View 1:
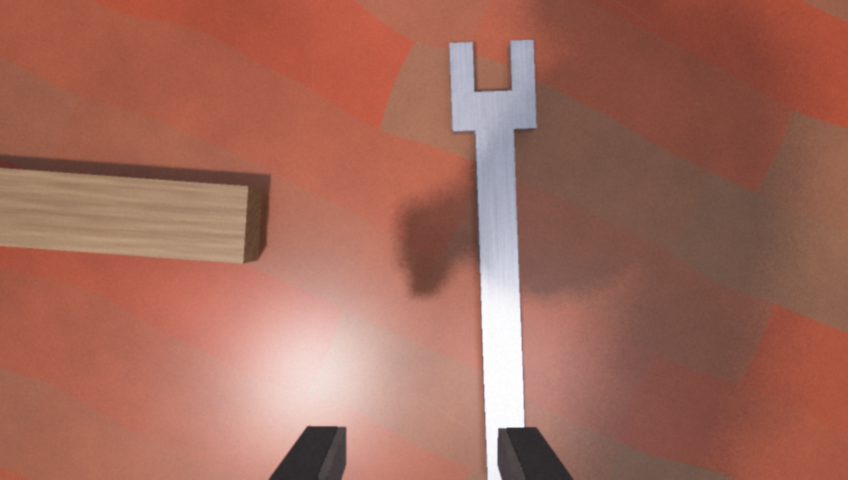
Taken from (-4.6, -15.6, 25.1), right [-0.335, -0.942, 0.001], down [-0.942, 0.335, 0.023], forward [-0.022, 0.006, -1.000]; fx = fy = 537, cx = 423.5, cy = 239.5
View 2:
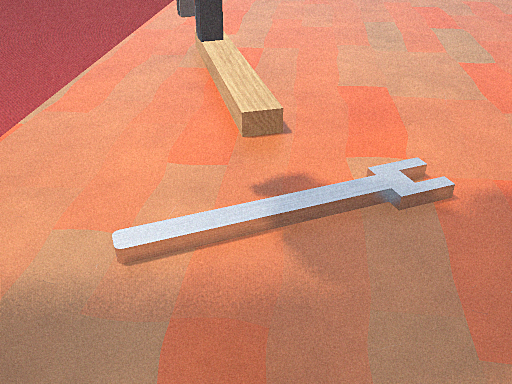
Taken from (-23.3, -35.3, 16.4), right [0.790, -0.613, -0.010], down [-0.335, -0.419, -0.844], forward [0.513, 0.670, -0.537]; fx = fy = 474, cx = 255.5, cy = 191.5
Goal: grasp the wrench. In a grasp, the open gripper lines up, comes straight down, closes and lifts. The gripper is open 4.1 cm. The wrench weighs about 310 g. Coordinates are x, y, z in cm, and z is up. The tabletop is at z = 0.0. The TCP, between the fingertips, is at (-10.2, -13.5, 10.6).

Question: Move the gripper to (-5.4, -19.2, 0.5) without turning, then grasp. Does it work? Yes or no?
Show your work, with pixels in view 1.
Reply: Open fingertips: (457, 217) and (547, 217)
Their height above the table: 0.5 cm
Way in: clear.
The fingers overlap it by 0.5 cm from their tips.
Width at the pads: 1.6 cm
Once gripped, the pads press on it head-on.
Weight: about 310 g
Center of mass: (497, 248), 1.4 cm horizontally from the middle of where it's gripped
The pads can hold that.
Answer: Yes
